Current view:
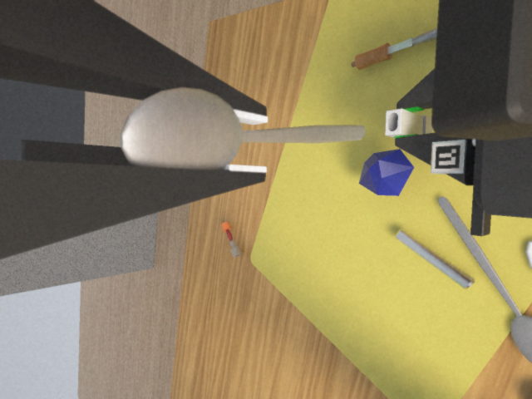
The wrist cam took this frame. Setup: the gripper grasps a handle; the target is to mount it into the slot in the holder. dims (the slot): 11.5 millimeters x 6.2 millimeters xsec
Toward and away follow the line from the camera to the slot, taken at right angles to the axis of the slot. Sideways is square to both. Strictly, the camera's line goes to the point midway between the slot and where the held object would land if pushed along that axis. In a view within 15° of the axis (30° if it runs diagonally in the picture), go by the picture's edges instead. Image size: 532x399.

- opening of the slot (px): [393, 122]
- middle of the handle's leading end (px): [363, 132]
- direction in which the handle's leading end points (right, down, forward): [0.64, -0.18, 0.75]
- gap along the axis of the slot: 22 mm
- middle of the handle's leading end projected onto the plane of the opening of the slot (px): [380, 136]

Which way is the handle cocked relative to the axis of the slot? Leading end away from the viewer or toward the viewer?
away

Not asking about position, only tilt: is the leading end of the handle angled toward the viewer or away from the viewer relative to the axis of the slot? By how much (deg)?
9 degrees away

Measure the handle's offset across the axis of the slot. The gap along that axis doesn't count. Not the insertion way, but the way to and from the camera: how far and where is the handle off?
4 mm too far from the camera

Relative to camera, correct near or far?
Near

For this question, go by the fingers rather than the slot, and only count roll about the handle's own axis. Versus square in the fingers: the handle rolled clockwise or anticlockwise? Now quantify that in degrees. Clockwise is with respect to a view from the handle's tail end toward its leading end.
13 degrees clockwise

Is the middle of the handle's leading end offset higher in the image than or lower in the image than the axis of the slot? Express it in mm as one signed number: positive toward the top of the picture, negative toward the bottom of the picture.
-11

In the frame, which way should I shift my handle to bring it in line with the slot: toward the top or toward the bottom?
top

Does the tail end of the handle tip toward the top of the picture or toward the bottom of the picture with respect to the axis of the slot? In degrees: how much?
5 degrees down

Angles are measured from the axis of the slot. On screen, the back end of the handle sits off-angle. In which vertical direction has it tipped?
Down
